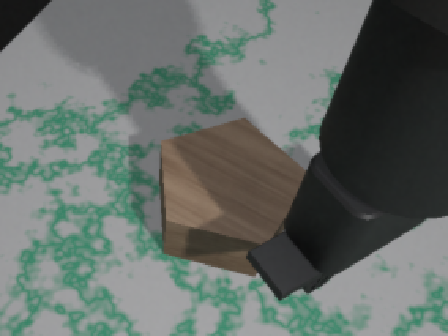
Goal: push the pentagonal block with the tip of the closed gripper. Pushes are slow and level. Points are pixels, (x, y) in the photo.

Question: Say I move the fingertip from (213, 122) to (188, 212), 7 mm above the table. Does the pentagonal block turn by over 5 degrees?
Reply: Yes.
